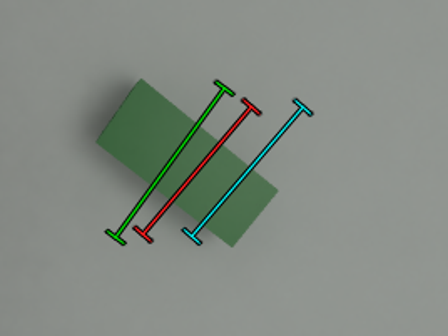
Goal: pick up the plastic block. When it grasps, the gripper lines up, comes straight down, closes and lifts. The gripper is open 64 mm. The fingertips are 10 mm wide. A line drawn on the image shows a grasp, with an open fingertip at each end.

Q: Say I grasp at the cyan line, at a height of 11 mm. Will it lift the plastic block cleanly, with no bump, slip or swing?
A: Yes
